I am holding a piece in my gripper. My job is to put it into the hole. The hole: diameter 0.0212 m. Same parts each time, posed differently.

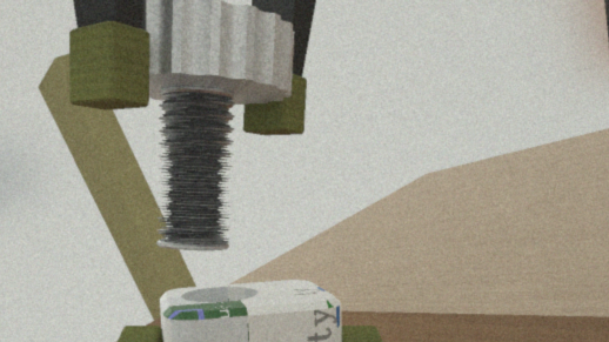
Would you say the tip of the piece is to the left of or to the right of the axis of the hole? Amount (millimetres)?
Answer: Left, 6.4 mm
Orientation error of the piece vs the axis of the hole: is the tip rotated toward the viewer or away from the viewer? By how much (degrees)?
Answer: Toward, 1.8°
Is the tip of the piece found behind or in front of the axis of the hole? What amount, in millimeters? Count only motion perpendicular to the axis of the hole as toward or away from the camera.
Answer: In front, 0.9 mm
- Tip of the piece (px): (193, 247)
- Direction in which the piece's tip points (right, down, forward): [-0.05, 0.99, 0.16]

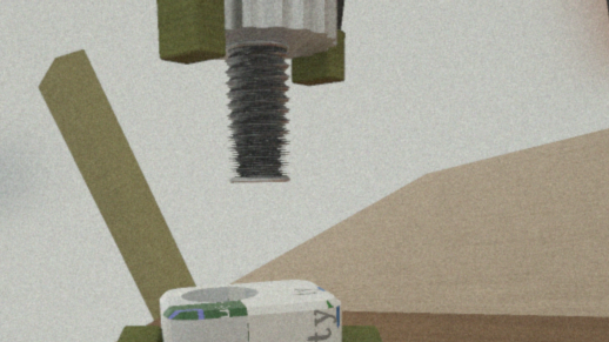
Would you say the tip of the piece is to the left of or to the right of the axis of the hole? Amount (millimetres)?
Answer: Right, 13.1 mm
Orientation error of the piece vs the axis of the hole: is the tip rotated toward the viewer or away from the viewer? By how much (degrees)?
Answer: Toward, 1.3°
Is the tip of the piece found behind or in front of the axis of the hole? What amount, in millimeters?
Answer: Behind, 29.5 mm
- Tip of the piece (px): (259, 182)
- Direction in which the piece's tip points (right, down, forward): [0.02, 0.98, 0.18]

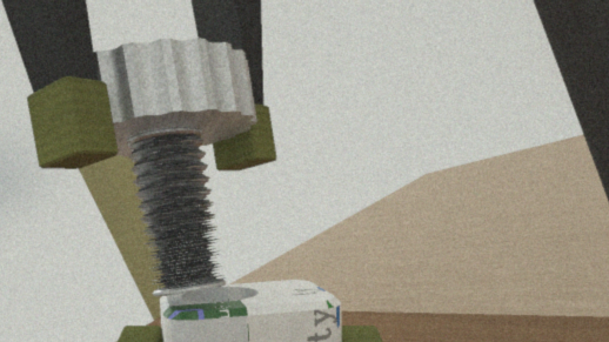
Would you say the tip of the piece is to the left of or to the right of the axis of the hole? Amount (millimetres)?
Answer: Left, 7.8 mm
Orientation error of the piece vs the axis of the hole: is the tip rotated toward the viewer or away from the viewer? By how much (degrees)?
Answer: Toward, 8.4°
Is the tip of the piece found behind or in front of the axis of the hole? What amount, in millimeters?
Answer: In front, 7.8 mm
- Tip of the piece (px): (190, 291)
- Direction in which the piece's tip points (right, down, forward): [0.16, 0.99, 0.06]

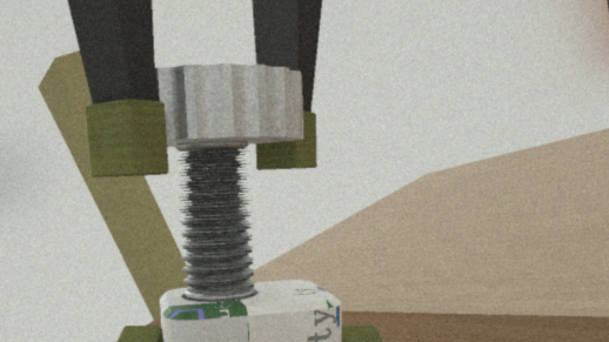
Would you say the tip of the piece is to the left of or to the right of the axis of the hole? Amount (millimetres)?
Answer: 0.0 mm
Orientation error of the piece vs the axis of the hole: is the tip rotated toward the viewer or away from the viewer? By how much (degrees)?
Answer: 0.0°
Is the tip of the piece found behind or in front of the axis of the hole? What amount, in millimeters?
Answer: 0.0 mm
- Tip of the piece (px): (219, 293)
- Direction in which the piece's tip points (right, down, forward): [0.04, 0.98, 0.20]

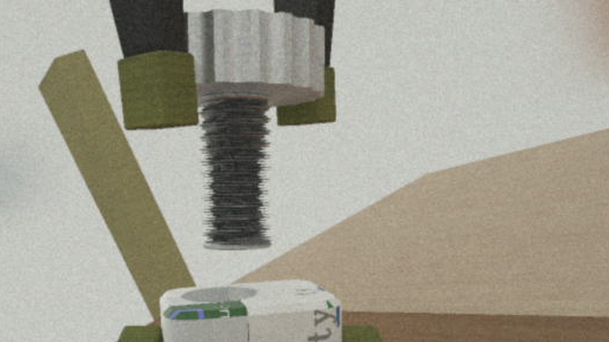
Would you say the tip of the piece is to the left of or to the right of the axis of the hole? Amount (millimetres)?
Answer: Right, 5.4 mm
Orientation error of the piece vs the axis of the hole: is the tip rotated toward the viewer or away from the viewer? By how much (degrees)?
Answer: Toward, 2.1°
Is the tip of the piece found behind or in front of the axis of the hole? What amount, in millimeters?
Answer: Behind, 4.8 mm
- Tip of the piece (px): (237, 247)
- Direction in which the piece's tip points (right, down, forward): [0.01, 0.99, 0.16]
